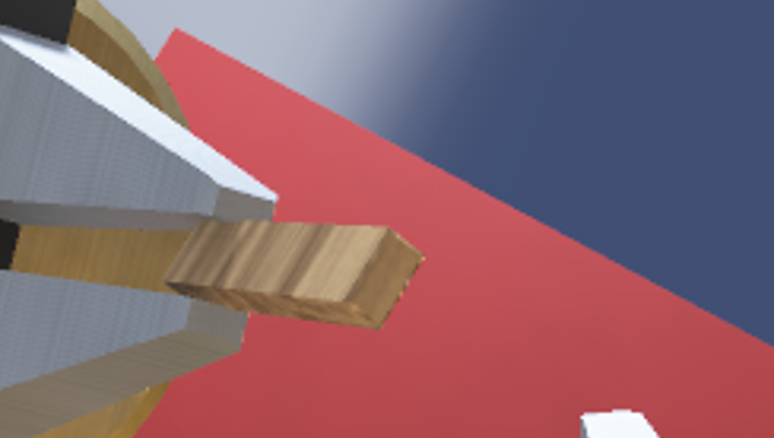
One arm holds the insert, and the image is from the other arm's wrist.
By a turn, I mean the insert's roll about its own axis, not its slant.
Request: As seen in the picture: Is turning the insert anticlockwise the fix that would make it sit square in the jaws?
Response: Yes

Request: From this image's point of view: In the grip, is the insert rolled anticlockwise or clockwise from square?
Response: Clockwise
